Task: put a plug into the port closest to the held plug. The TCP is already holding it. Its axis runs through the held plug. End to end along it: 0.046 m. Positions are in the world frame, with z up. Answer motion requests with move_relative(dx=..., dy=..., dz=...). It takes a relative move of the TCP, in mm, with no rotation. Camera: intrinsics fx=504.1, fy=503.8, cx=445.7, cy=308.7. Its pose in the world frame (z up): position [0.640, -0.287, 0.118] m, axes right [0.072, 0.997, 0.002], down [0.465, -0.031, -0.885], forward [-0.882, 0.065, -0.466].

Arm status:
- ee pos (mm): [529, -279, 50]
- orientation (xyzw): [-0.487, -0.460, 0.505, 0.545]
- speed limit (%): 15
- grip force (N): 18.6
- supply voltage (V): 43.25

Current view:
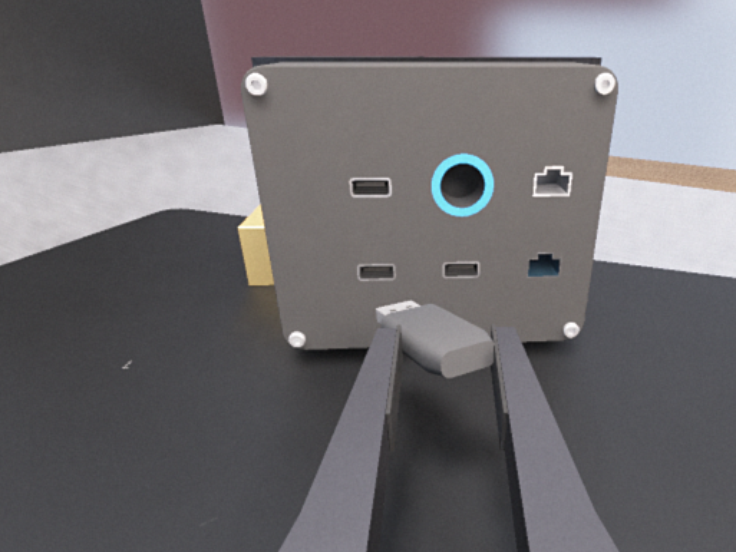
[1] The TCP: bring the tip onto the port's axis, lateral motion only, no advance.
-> move_relative(dx=0, dy=-7, dz=-2)
